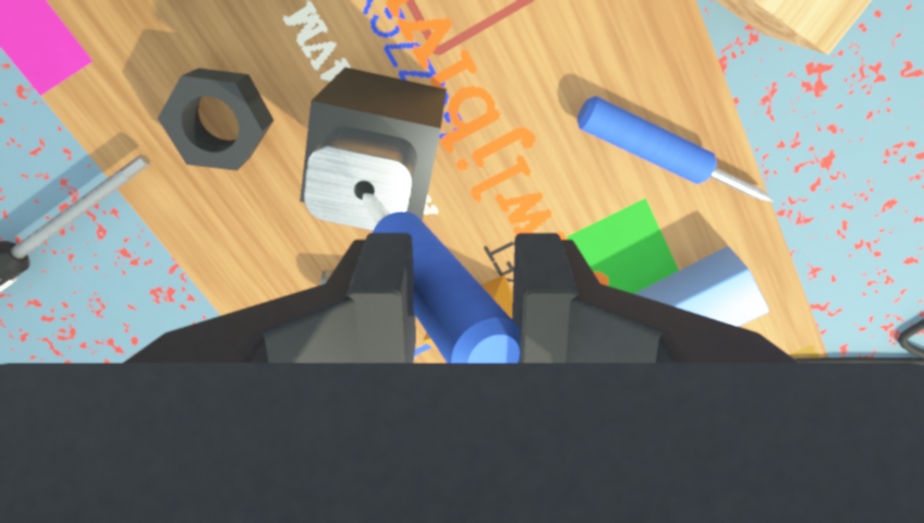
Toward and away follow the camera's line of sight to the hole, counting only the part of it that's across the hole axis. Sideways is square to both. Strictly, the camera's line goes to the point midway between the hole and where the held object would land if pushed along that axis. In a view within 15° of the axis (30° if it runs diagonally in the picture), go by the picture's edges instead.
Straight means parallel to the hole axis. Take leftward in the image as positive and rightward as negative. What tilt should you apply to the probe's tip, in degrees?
-20°
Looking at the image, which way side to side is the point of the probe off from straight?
Left
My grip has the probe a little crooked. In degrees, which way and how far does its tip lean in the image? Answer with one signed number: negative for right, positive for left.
20°
